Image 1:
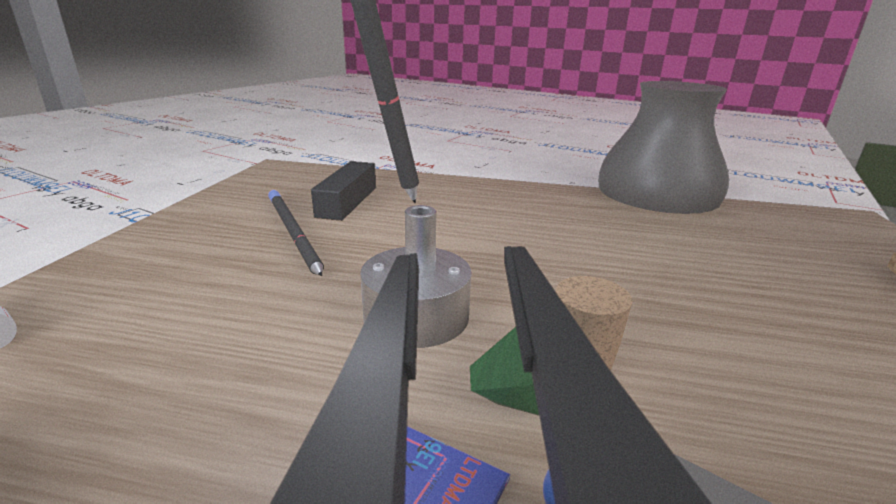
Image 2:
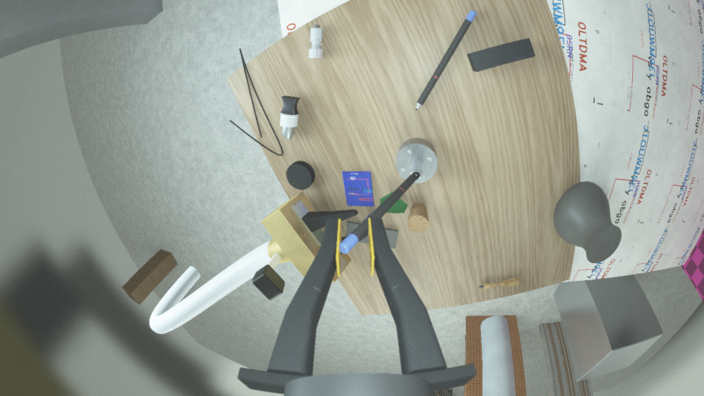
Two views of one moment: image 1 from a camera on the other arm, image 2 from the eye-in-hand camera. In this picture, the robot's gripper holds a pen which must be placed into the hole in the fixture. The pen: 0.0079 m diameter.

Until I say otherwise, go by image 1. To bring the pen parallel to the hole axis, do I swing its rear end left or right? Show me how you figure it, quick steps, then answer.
Leading end at (414, 202)
50 mm back along its center line: (385, 89)
If it were straight, that would be at (414, 79)
The difference has a component of 27.4 px left
At about 2.7 px/mm, that's 27.4 / 2.7 = 10.1 mm
Its rear end leans asin(10.1 / 50) = 12° that way, so its leading end points right
=> Right
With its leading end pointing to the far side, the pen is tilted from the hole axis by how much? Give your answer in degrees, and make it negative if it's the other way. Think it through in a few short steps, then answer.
If it were straight, the pen would be seen about 69° from end-on
It's seen about 57° from end-on
Its rear end leans 69 - 57 = 12° to the near side, so its leading end points to the far side
=> +12
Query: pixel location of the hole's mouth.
(420, 210)
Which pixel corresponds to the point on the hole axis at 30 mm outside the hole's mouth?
(420, 140)
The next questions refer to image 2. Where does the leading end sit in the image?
(416, 174)
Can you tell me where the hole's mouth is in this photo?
(416, 175)
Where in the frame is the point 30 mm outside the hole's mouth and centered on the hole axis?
(415, 188)
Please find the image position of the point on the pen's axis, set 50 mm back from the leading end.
(398, 193)
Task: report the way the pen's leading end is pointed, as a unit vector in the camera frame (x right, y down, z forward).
[0.54, -0.42, 0.73]
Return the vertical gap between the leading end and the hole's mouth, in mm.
2.7 mm
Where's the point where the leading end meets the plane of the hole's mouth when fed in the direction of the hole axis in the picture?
(416, 173)
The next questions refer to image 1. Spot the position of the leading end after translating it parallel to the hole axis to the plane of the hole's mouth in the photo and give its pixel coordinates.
(414, 208)
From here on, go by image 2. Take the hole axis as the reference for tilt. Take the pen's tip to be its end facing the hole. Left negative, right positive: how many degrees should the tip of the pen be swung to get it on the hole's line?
-17°
